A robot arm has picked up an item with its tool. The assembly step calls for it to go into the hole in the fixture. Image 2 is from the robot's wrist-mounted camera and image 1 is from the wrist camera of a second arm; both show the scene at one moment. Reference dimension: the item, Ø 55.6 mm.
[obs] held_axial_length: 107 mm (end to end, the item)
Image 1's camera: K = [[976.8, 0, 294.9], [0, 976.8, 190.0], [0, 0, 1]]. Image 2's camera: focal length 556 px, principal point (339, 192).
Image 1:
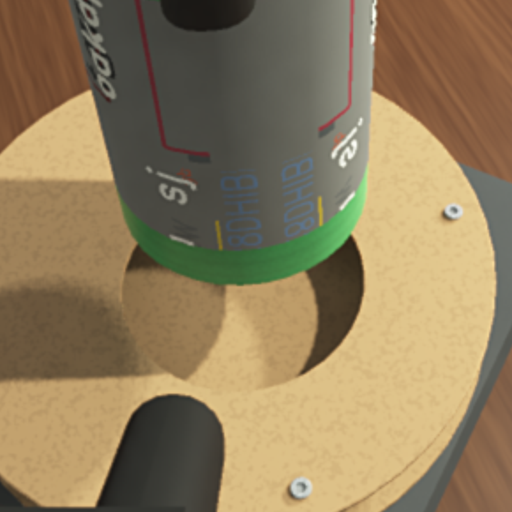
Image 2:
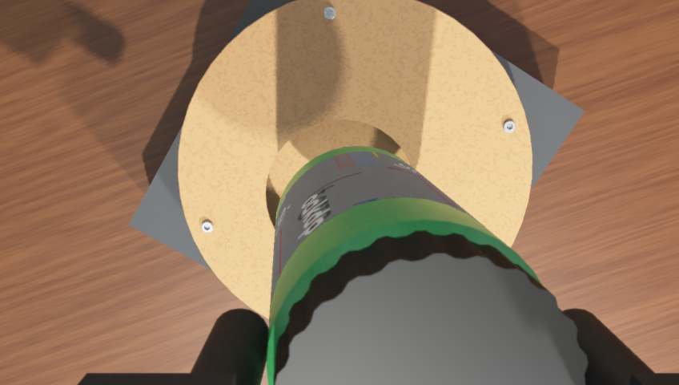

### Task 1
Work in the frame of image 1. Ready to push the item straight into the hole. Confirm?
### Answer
Not yet. Swing the item's rear end 4° toward the camera, pivoting on its leading end. Move the item 0.34 cm left and 0.36 cm toward the camera. Then slide it straight in.
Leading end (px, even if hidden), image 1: (244, 189)
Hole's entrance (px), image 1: (242, 278)
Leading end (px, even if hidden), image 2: (355, 224)
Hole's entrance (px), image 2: (341, 195)
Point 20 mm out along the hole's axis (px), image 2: (342, 207)
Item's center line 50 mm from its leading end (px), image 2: (378, 277)
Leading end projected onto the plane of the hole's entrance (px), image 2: (351, 202)
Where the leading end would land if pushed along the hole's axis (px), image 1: (254, 264)
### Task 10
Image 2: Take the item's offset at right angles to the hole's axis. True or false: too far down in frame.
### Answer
True
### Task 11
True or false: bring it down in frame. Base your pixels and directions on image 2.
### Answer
False
